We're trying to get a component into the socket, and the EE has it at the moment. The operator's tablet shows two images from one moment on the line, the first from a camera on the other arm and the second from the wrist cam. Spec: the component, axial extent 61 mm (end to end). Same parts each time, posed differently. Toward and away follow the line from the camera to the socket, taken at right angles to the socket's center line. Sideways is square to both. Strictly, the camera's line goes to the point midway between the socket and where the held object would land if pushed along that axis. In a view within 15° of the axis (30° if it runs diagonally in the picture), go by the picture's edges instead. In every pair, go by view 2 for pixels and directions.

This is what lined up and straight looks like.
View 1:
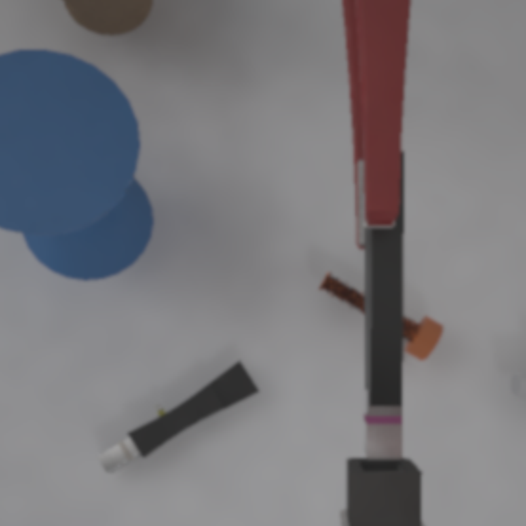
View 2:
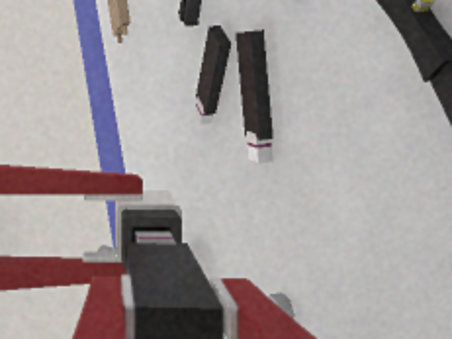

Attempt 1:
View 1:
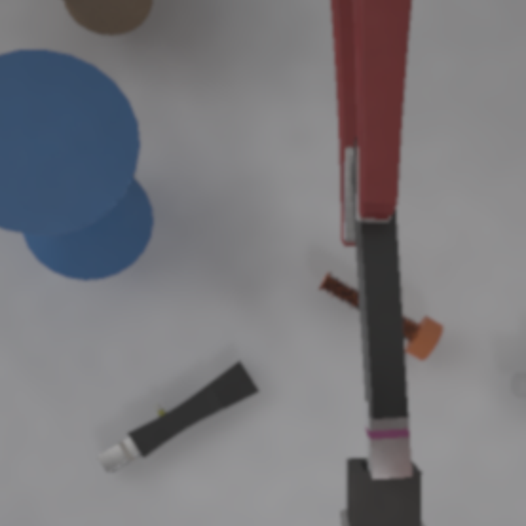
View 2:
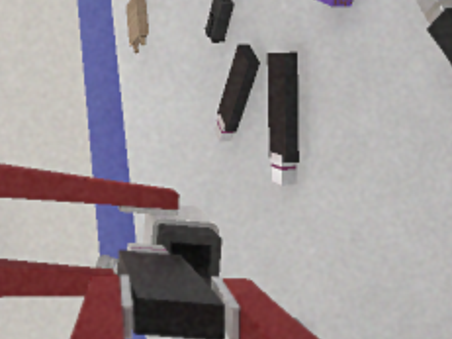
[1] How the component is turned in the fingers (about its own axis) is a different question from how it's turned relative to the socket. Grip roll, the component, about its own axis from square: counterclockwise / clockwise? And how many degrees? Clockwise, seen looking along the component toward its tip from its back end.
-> 4 degrees clockwise
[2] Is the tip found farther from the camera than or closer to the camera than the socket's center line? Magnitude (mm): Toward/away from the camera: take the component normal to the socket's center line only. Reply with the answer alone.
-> 6.2 mm closer
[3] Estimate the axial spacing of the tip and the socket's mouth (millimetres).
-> 0.8

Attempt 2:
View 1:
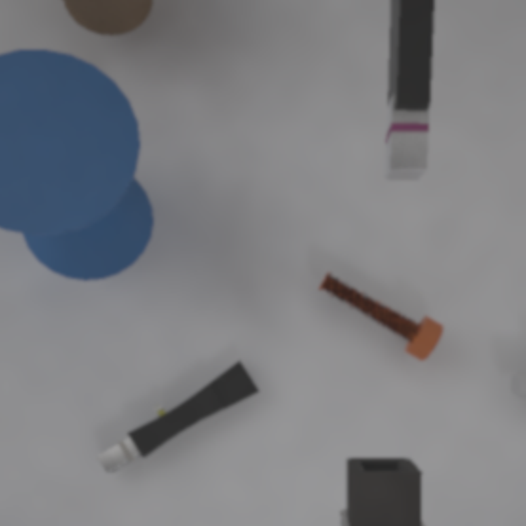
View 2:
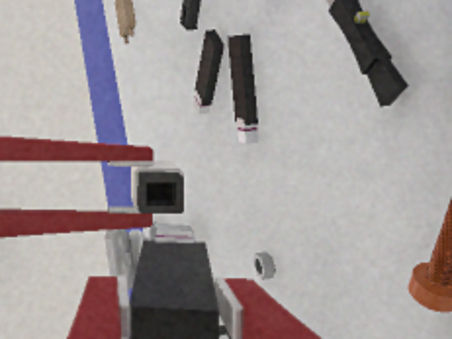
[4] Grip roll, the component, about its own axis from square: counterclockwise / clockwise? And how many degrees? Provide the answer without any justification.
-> 0 degrees
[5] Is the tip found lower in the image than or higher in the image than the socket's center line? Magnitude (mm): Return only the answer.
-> 4.2 mm lower
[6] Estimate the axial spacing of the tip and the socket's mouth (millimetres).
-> 60.5

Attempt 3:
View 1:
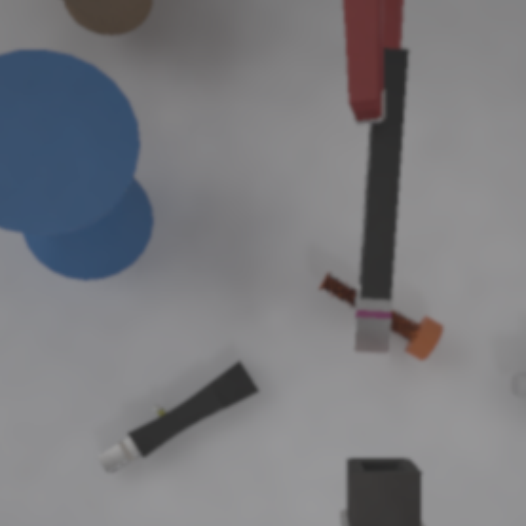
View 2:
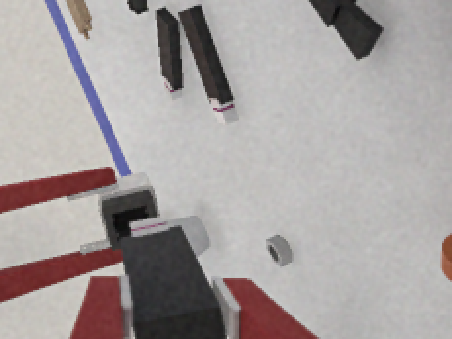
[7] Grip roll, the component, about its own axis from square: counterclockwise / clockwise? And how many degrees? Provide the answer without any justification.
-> 13 degrees counterclockwise
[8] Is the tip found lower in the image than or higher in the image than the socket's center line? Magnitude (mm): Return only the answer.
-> 3.3 mm higher
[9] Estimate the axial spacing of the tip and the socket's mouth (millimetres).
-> 24.1
